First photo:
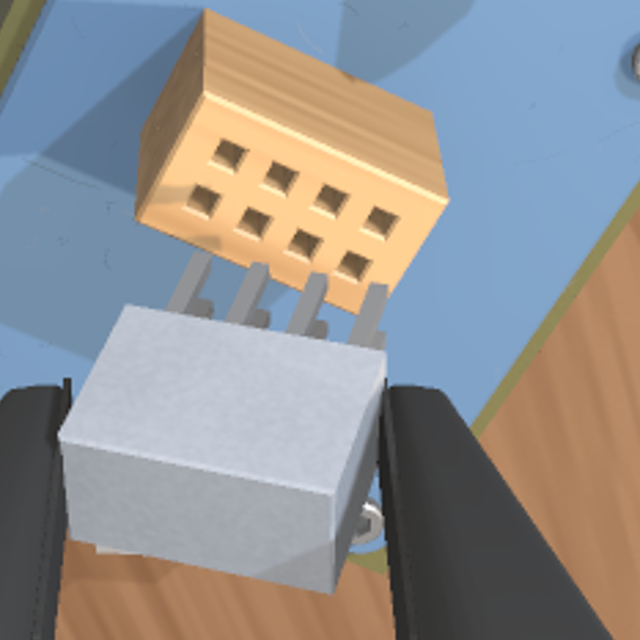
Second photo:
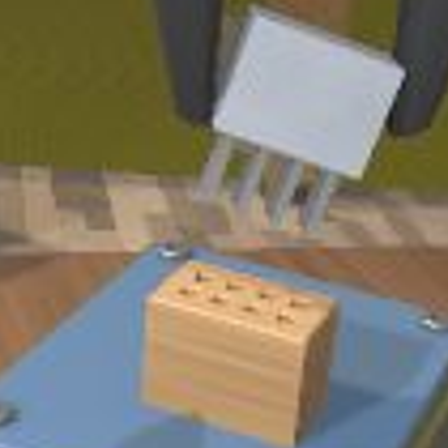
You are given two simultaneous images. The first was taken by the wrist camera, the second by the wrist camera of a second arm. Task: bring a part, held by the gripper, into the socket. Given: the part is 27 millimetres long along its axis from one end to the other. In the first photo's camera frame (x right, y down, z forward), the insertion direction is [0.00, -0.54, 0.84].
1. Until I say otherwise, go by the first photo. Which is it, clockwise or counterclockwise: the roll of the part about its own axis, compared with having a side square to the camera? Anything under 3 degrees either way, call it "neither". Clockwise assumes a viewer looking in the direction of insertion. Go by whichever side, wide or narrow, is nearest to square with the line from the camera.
counterclockwise
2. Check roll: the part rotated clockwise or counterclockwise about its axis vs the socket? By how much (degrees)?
counterclockwise, 26 degrees
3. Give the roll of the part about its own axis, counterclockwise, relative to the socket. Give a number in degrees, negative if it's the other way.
26
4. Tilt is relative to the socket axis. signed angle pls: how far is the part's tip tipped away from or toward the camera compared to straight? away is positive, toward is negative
-7°
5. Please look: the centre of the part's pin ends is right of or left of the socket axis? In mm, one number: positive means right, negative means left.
0
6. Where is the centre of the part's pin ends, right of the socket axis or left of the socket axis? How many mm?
0 mm
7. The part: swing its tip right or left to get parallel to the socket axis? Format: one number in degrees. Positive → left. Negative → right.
17
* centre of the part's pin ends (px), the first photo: [290, 298]
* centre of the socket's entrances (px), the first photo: [291, 212]
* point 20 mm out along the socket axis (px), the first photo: [298, 333]
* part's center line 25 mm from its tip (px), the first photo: [201, 504]
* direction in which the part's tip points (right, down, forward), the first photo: [0.29, -0.63, 0.72]
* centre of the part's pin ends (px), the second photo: [254, 213]
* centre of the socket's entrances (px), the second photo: [244, 297]
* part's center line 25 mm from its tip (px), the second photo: [321, 46]
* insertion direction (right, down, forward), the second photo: [-0.06, 0.88, 0.48]
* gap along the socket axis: 13 mm
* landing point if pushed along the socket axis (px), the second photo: [247, 294]
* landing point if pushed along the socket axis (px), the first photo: [286, 222]
